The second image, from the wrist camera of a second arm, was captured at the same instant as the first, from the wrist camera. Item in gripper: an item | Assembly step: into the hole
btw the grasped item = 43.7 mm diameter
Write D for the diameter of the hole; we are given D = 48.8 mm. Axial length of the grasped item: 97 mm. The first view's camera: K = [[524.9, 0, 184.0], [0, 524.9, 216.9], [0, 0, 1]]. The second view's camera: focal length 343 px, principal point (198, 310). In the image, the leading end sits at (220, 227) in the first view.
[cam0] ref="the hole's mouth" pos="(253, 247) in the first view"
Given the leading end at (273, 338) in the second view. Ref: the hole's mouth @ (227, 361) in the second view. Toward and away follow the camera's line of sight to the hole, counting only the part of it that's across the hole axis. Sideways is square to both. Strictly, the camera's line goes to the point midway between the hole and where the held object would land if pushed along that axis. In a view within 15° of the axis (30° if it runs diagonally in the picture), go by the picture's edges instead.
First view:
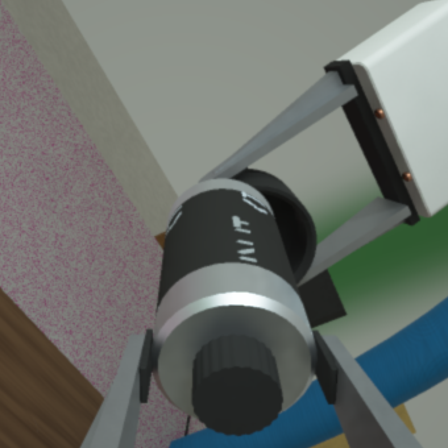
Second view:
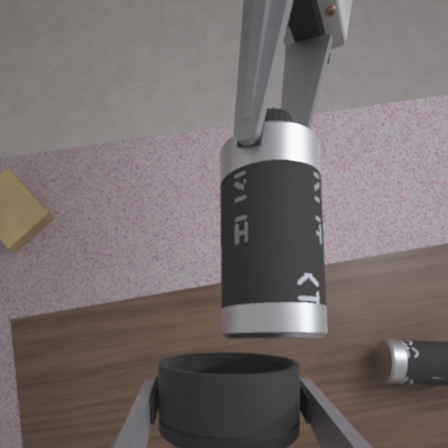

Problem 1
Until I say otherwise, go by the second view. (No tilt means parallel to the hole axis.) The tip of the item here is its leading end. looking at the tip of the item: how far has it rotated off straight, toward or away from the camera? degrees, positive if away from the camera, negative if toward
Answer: -6°
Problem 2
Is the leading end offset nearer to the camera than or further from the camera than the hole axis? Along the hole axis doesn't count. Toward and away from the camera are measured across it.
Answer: further
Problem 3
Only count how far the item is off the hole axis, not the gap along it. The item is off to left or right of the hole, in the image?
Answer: Right
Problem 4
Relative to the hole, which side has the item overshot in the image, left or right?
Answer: Right
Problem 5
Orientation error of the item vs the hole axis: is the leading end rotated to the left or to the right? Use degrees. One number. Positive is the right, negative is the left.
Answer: +1
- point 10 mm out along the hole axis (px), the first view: (257, 257)
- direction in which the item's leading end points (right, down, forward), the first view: [0.02, -0.41, 0.91]
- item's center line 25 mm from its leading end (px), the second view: (271, 280)
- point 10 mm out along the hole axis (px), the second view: (227, 337)
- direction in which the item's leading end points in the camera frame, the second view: [0.00, 1.00, -0.10]
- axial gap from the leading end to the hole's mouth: 0.009 m
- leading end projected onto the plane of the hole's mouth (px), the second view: (273, 358)
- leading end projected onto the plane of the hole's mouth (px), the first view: (217, 219)
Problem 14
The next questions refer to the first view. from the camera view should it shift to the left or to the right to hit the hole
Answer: to the right
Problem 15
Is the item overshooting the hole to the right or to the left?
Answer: left
